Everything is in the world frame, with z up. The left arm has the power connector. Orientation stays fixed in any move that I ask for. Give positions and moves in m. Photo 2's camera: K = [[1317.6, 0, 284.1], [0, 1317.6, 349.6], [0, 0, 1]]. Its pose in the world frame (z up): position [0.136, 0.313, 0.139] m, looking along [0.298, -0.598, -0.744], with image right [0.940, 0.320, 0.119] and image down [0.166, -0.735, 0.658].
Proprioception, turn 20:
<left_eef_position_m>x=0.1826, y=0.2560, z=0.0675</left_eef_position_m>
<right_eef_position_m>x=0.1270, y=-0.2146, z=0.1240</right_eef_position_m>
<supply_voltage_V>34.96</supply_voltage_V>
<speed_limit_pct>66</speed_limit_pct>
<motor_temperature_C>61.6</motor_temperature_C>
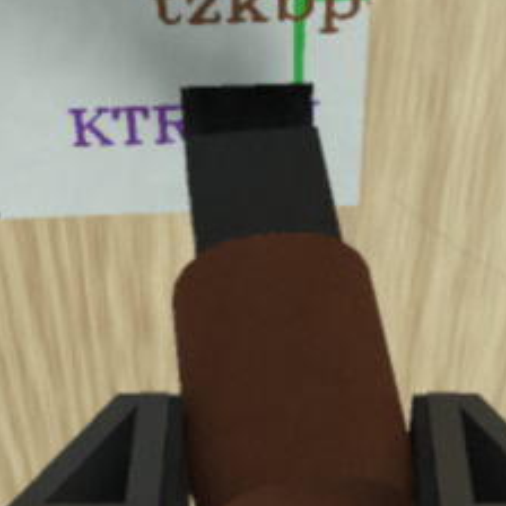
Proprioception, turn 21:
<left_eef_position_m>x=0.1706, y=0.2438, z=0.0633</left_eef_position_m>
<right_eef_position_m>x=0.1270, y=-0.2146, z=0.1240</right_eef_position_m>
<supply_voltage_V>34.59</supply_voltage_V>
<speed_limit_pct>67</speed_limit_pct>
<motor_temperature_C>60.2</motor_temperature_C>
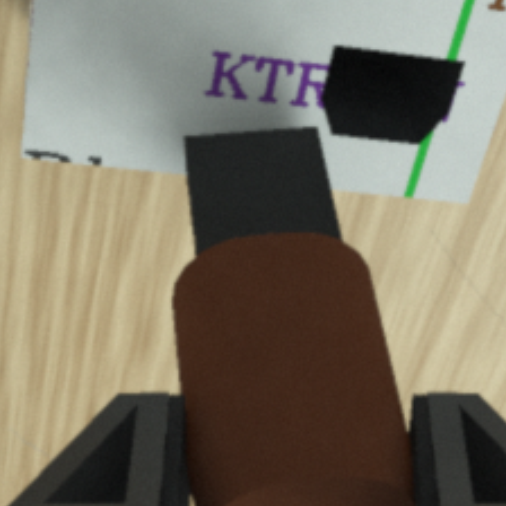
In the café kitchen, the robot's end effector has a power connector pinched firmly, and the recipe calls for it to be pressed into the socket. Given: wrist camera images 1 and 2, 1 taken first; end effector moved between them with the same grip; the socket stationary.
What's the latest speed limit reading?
67%
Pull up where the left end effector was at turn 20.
x=0.1826, y=0.2560, z=0.0675
